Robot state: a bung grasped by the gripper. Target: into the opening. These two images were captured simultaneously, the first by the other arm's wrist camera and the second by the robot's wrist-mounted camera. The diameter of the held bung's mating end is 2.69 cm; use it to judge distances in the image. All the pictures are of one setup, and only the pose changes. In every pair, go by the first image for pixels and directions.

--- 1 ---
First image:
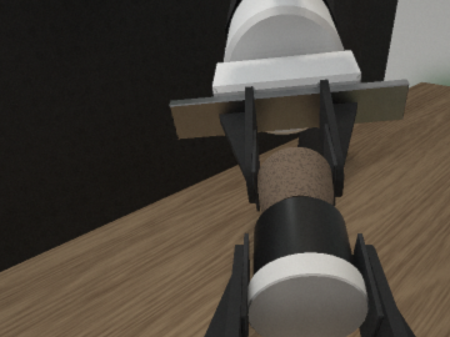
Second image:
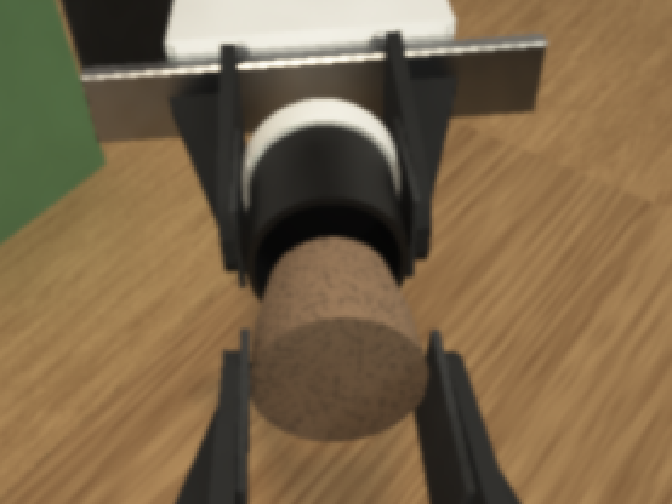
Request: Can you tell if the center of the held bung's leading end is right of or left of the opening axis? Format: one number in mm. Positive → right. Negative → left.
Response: 0.0
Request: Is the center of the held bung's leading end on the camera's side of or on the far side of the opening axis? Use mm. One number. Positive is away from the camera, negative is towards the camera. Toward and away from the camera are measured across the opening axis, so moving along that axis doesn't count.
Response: 0.0
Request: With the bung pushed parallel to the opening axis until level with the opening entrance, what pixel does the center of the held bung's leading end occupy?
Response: (299, 233)

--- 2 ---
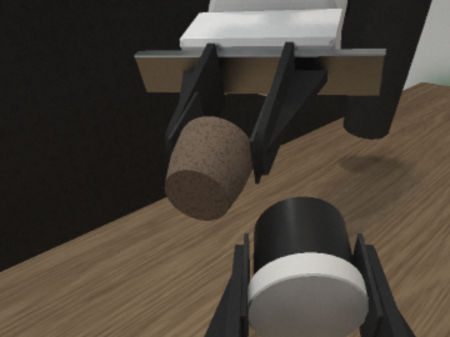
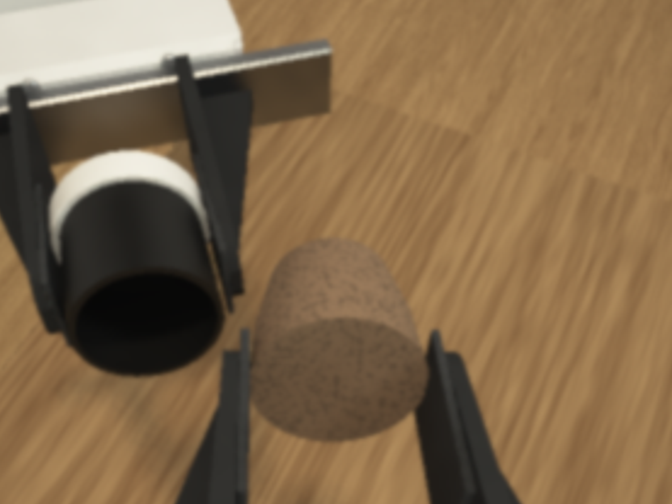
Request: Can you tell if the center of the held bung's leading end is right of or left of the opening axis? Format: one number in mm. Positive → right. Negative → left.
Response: -34.2
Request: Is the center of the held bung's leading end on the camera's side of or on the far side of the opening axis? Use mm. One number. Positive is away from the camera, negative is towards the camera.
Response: -6.8
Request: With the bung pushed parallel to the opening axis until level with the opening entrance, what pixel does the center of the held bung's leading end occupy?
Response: (193, 213)

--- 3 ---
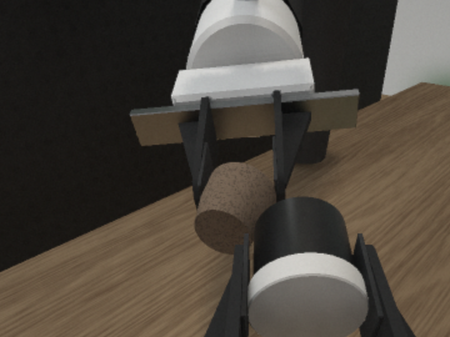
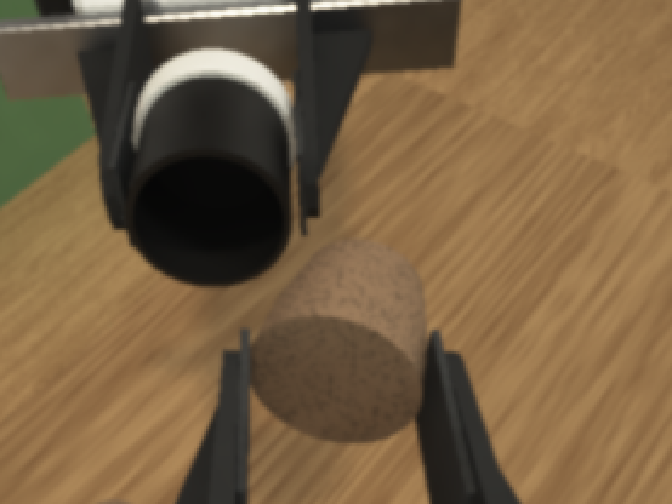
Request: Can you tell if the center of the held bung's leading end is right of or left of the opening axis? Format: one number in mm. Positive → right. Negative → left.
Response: -26.8
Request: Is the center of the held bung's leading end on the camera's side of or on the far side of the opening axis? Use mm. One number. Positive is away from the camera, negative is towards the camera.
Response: +9.3
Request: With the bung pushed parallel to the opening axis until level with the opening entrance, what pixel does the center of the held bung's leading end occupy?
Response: (220, 253)

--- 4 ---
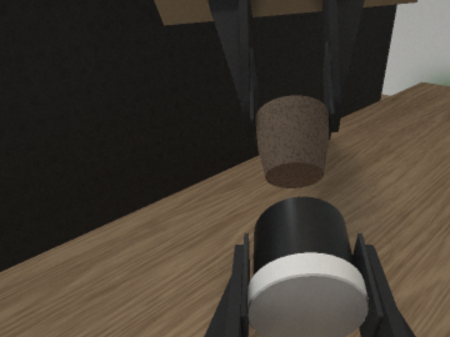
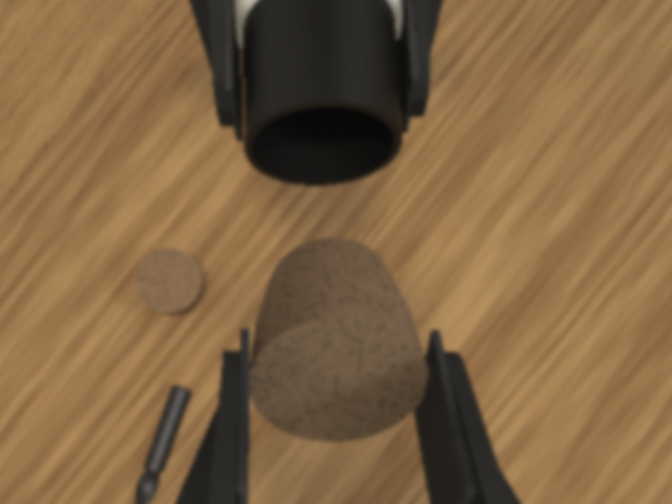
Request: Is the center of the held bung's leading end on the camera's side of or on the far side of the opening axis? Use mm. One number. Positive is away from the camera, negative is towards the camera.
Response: -2.6
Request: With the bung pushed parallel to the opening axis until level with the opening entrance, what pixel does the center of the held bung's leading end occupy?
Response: (299, 227)
